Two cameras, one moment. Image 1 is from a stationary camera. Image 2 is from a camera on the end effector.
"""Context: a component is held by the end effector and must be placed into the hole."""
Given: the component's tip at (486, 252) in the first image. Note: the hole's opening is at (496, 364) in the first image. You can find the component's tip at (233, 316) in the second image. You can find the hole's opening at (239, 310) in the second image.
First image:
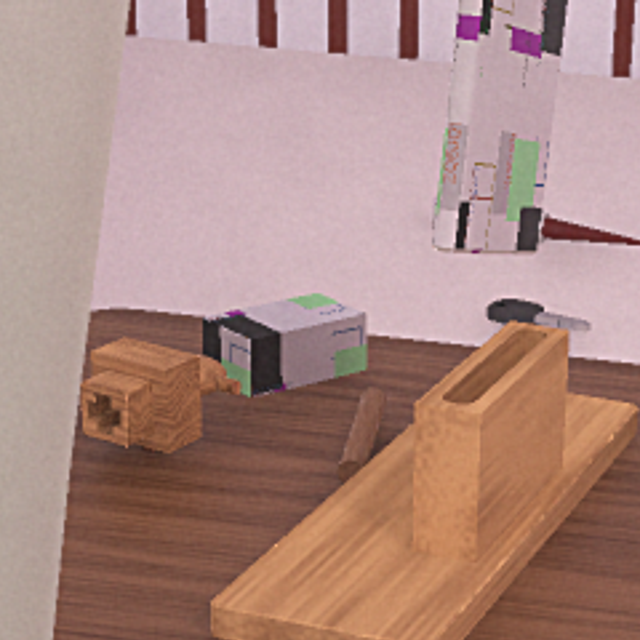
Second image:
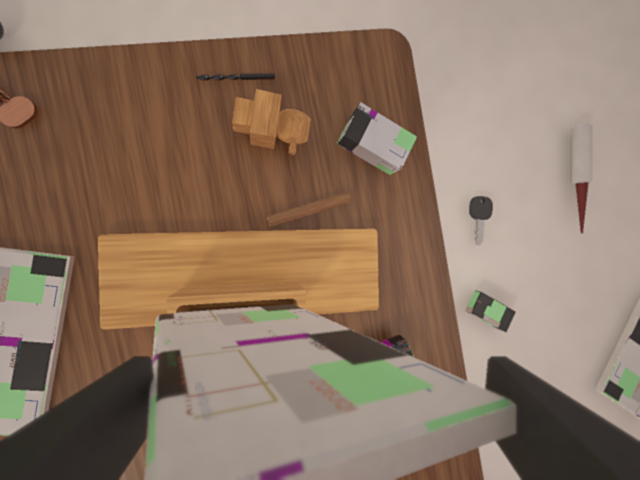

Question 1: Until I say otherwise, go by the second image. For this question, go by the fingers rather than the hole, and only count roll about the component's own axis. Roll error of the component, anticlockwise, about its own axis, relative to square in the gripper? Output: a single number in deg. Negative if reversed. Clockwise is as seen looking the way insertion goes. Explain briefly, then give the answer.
Across its tip, its midline runs from (157, 322) to (295, 311)
Square in the fingers, that would run from (157, 323) to (295, 310)
So it's rolled about 1° clockwise
=> -1

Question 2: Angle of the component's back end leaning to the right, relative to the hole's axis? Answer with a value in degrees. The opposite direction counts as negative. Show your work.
Tip at (233, 316)
50 mm back along its center line: (265, 348)
If it were straight, that would be at (221, 354)
The difference has a component of 43.9 px to the right
At about 3.39 px/mm, that's 43.9 / 3.39 = 12.9 mm
Its back end leans asin(12.9 / 50) = 15° that way, so its tip points to the left
=> 15

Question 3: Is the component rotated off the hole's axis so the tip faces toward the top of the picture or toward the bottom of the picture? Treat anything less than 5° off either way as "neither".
neither

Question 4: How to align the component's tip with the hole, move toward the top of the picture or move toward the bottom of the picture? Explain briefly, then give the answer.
Tip at (233, 316), hole at (239, 310)
Gap along the axis ≈ 30.6 mm
Pushed straight in, it lands at (237, 303)
Its miss has a component of 6.7 px toward the top of the picture
Scale that way ≈ 1.85 px/mm
Offset = 6.7 / 1.85 = 3.6 mm
=> down
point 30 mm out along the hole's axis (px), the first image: (500, 256)
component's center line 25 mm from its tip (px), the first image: (497, 155)
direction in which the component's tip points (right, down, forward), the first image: [-0.13, 0.97, 0.22]
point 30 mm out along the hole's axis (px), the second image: (235, 323)
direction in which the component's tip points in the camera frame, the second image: [-0.44, 0.01, 0.90]
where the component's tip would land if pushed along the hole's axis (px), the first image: (482, 363)
